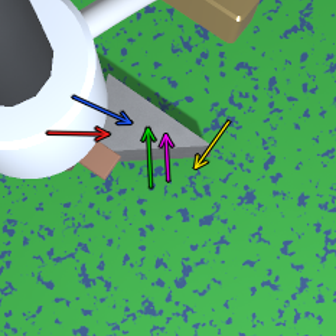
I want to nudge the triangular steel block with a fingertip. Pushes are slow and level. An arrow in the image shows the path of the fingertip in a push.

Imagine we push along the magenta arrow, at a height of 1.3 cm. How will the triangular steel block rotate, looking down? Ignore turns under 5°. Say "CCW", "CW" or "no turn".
CCW
